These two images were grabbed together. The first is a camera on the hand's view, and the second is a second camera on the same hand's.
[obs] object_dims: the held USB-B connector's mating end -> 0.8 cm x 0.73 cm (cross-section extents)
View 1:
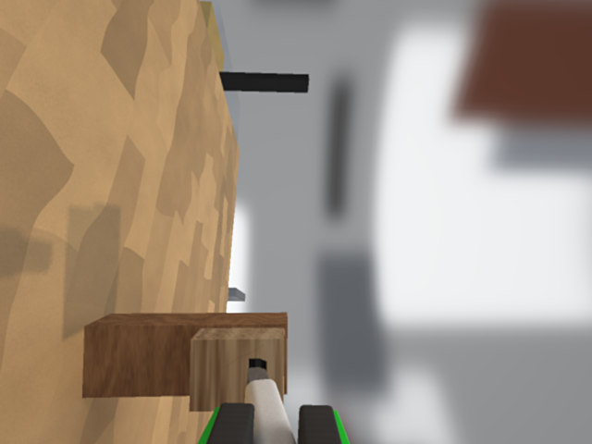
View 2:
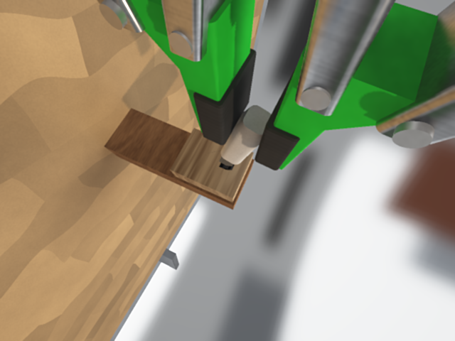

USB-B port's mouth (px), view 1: (257, 368)
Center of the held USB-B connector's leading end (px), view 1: (256, 377)
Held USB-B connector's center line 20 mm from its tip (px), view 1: (263, 410)
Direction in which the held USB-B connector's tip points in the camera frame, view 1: [-0.27, 0.03, 0.96]
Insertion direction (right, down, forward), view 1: [-0.04, 0.03, 1.00]
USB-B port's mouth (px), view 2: (228, 163)
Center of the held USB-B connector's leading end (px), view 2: (228, 158)
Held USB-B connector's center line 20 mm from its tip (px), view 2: (237, 146)
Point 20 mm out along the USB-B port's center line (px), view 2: (227, 148)
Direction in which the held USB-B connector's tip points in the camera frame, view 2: [-0.21, 0.21, 0.95]
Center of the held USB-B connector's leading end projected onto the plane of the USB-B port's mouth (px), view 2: (228, 163)
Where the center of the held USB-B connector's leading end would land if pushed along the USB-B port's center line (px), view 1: (258, 368)
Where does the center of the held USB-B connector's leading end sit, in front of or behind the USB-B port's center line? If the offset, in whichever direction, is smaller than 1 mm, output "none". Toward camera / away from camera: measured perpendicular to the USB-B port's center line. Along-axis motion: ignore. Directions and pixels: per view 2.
none
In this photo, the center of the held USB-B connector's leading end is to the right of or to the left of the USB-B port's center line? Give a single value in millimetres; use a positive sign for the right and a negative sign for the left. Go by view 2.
0.1
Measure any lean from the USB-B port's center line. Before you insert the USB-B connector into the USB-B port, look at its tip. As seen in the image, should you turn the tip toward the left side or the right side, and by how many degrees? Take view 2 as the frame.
The right side, 12 degrees
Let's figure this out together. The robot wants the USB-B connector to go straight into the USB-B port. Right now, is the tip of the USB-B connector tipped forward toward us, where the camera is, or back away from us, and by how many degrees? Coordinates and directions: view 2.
Back away from us, 6 degrees.
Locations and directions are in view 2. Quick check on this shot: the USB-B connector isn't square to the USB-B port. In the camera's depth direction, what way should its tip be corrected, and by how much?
Toward the camera, 6°
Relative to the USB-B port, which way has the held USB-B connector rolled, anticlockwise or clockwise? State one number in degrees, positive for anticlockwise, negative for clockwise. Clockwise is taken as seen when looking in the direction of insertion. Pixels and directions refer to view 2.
-3
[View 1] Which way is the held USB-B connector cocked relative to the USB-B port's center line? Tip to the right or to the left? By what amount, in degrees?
13 degrees left
